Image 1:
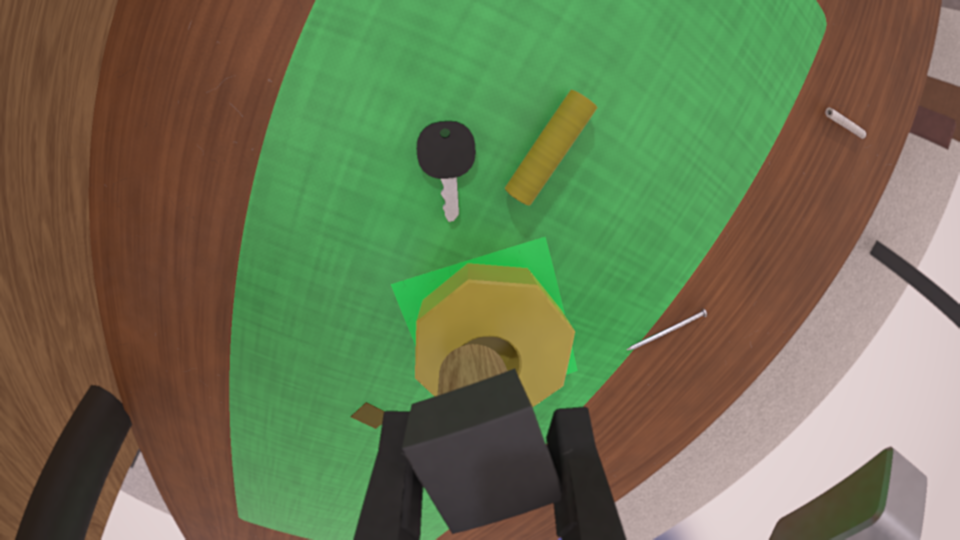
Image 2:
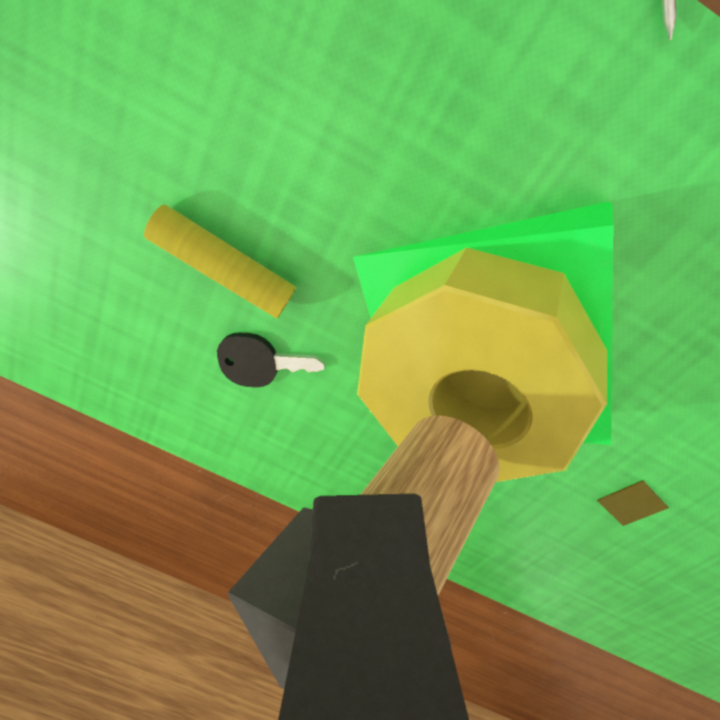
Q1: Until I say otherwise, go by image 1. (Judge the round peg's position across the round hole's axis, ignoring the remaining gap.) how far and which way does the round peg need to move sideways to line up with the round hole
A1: 6 mm right
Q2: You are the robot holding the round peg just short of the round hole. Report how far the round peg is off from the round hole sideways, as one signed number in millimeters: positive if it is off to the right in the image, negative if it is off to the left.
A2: -6 mm
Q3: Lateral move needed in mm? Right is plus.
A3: 6 mm
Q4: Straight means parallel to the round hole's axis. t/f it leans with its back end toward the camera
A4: true
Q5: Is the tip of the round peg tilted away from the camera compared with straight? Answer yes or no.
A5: yes
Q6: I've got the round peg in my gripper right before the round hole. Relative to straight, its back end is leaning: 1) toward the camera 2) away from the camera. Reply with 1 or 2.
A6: 1
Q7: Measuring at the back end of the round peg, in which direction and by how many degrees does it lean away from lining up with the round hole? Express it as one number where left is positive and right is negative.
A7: -3°
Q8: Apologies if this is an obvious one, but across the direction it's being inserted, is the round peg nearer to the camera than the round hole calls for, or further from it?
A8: nearer
